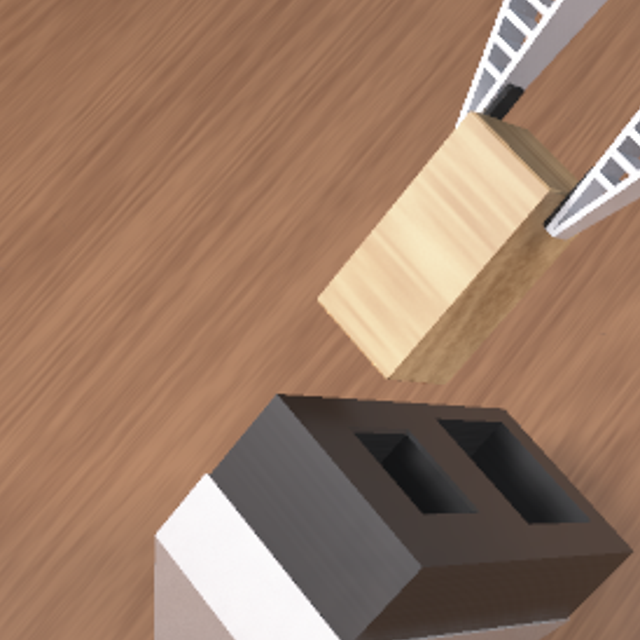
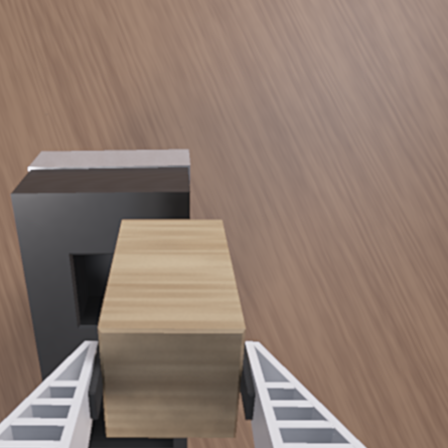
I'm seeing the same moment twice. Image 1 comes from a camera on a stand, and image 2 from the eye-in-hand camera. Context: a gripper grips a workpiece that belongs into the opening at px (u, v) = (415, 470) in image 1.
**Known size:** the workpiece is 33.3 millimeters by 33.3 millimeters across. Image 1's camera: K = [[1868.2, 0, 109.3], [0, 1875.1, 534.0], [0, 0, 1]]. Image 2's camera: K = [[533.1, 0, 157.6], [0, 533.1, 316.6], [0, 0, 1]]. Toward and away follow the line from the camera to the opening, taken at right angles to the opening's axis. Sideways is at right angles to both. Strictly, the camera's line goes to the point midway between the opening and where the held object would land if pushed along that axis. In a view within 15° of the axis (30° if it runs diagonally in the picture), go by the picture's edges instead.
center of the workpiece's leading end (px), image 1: (380, 343)
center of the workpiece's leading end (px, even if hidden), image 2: (171, 264)
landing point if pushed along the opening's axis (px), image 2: (171, 233)
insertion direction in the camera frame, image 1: [-0.56, 0.69, 0.46]
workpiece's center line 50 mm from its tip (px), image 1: (493, 211)
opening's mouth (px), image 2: (116, 292)
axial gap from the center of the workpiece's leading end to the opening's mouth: 27.7 mm
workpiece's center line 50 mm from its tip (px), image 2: (171, 344)
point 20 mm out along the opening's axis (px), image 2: (111, 316)
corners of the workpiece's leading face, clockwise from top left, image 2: (124, 221), (219, 221), (215, 303), (128, 303)
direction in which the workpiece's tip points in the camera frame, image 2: [0.02, -0.52, 0.85]
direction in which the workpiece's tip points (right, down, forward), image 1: [-0.56, 0.69, 0.46]
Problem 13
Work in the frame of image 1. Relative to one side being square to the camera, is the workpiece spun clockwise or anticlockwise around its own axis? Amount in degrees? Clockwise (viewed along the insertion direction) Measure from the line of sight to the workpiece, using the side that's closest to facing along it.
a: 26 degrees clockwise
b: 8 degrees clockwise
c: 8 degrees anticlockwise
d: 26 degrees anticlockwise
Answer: a
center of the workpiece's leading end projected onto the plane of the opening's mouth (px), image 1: (322, 412)
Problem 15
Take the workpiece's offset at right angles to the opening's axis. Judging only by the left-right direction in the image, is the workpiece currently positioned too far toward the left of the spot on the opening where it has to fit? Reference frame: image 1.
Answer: Yes
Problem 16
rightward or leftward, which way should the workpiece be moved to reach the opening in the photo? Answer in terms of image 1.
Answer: rightward
